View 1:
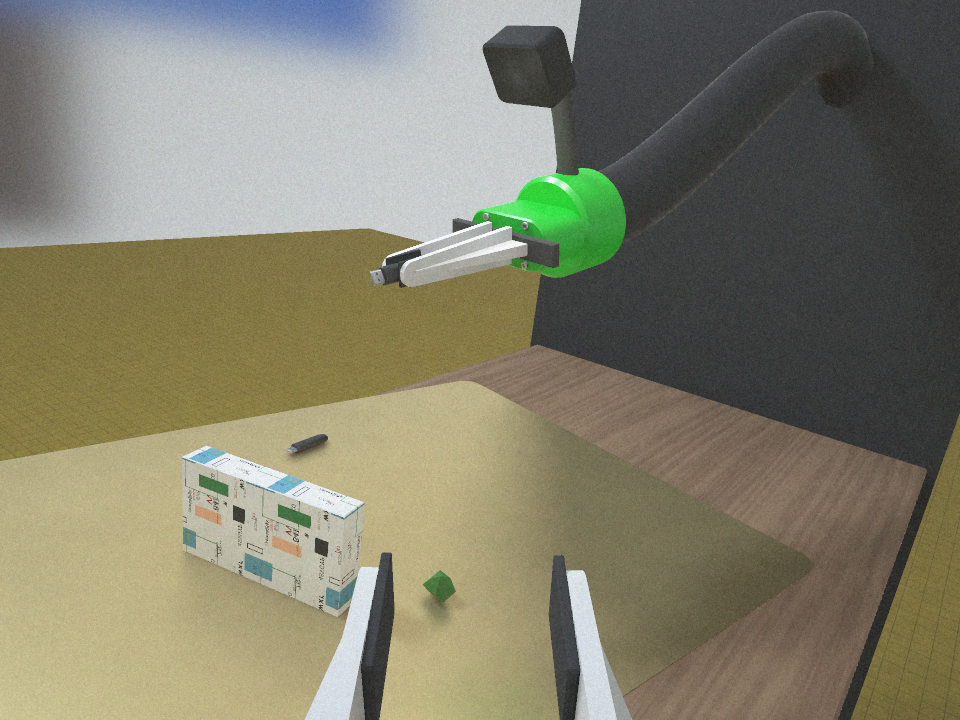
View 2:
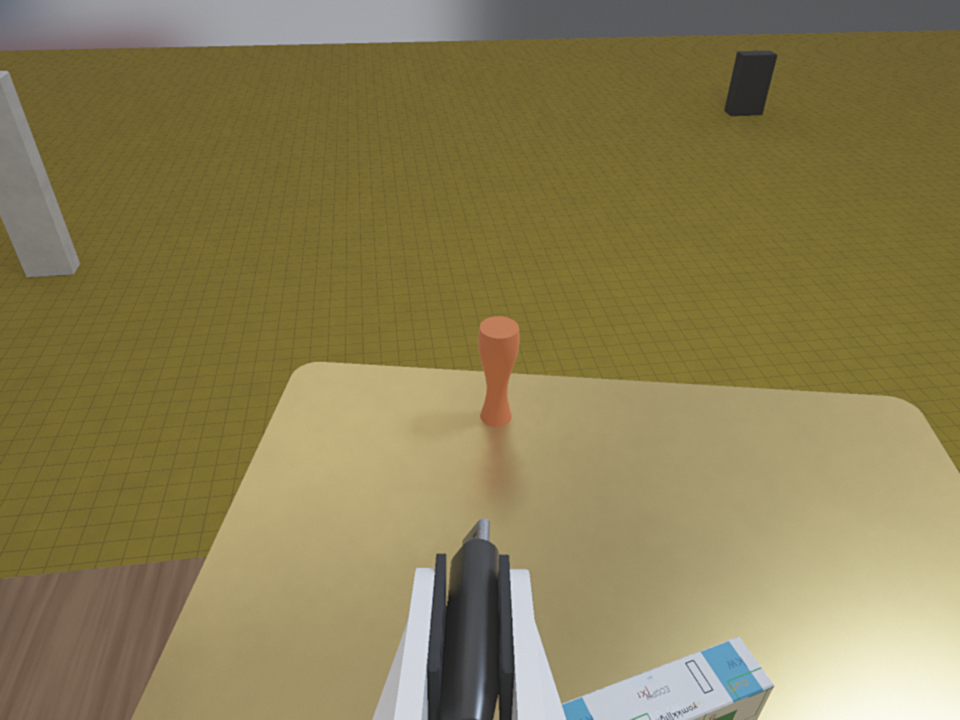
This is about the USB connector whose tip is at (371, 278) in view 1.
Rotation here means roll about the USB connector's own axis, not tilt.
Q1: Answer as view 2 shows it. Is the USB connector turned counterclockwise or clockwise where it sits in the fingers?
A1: clockwise
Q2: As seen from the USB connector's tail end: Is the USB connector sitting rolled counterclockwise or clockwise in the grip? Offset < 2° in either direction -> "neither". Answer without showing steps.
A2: clockwise
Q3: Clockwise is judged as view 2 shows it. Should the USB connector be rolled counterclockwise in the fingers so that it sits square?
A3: yes
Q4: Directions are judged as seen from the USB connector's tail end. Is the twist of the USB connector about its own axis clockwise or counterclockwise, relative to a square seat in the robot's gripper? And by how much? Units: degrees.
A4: clockwise, 30.8°
